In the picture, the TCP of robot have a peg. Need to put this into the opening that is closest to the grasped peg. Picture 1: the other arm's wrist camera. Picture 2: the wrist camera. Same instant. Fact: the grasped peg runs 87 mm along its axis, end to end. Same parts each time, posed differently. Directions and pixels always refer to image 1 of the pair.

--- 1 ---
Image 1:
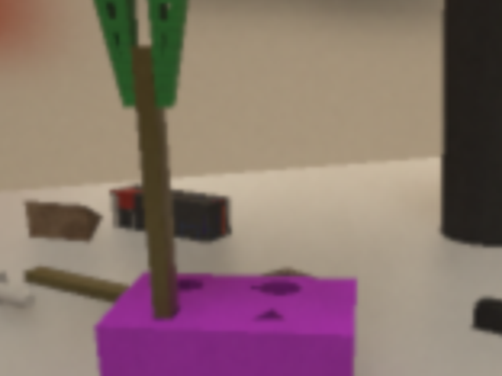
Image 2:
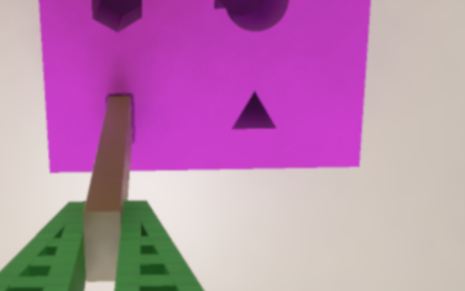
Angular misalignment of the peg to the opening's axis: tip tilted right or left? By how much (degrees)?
0 degrees
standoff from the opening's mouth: 0.2 mm

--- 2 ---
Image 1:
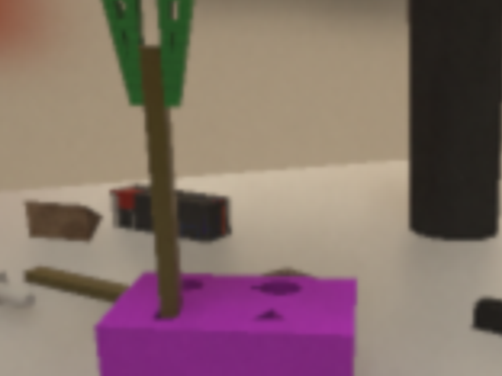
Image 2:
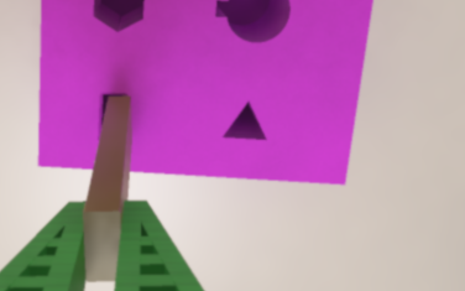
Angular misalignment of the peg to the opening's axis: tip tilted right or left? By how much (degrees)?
0 degrees
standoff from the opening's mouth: 0.5 mm

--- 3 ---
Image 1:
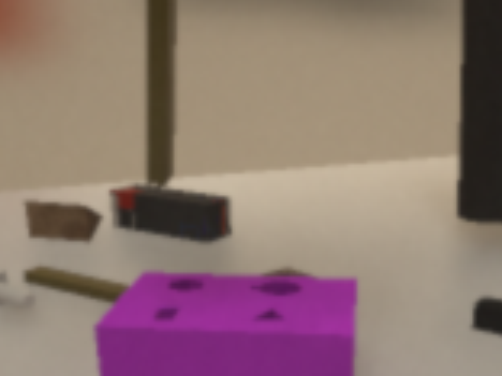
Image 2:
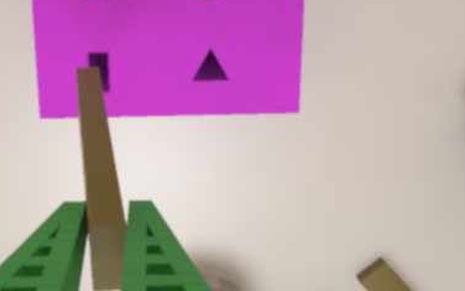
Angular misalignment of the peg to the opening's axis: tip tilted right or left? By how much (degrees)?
4 degrees left
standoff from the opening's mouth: 45.7 mm
